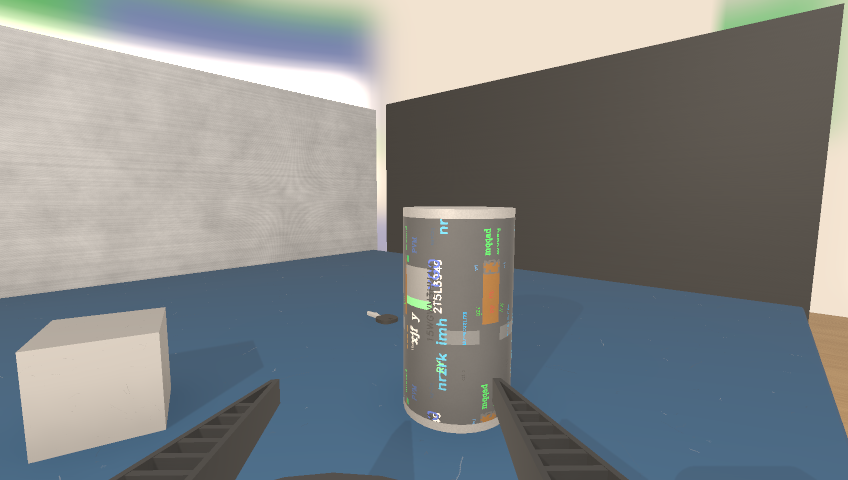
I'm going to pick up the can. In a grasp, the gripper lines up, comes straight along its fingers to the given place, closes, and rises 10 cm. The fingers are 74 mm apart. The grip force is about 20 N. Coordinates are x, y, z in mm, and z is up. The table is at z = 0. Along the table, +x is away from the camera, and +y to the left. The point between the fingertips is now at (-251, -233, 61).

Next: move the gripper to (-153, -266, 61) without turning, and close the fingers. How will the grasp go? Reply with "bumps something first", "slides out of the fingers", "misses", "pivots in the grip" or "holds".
holds

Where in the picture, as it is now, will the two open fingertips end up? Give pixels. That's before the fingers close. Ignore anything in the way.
(394, 310) and (517, 309)

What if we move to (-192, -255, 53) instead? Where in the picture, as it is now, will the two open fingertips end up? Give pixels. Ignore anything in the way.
(368, 348) and (515, 347)

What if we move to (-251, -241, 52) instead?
(301, 415) and (512, 413)

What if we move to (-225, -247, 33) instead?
(338, 423) and (513, 422)

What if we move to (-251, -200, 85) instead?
(178, 322) and (396, 321)

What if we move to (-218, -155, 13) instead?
(134, 458) and (302, 456)

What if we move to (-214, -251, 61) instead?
(351, 350) and (518, 349)

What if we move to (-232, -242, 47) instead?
(319, 400) and (504, 399)
